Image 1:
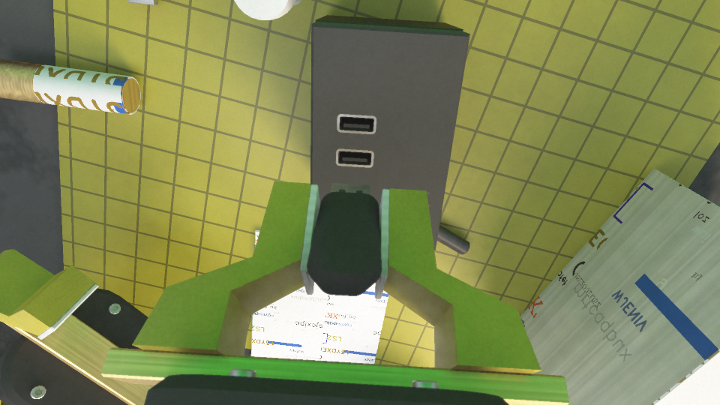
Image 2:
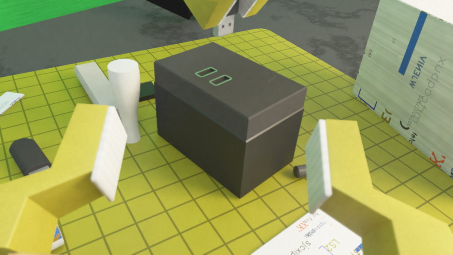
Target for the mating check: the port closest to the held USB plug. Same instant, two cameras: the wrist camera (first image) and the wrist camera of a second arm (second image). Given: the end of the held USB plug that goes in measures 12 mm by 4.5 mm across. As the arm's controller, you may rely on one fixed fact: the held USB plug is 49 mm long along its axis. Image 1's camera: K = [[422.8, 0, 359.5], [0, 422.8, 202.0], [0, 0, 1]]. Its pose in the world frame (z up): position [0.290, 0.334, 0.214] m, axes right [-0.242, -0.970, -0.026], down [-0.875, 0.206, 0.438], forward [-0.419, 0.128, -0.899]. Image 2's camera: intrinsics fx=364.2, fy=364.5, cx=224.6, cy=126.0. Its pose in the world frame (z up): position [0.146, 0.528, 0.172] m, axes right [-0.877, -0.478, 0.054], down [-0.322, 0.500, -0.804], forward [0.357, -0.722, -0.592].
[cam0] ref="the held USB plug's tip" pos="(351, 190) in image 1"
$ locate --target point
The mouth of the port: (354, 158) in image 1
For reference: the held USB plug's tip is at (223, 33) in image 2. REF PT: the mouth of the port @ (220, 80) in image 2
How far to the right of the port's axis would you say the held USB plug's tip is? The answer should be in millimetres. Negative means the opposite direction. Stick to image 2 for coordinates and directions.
-0.1
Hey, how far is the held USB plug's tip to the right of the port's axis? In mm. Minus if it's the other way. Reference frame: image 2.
-0.1
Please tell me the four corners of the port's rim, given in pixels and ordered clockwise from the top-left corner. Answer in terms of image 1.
(338, 150), (371, 152), (370, 165), (338, 163)
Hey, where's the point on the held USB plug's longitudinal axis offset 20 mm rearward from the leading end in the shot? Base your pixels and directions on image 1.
(348, 220)
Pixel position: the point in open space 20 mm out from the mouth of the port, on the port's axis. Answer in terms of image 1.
(352, 178)
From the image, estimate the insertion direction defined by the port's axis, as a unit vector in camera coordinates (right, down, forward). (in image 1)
[0.03, -0.44, 0.90]
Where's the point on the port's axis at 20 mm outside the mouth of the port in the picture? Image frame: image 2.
(222, 49)
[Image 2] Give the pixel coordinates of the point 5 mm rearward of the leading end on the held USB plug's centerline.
(223, 25)
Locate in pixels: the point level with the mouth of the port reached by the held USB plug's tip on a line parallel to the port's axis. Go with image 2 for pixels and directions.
(220, 80)
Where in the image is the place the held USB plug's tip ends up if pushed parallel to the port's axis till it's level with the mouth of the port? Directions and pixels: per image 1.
(354, 158)
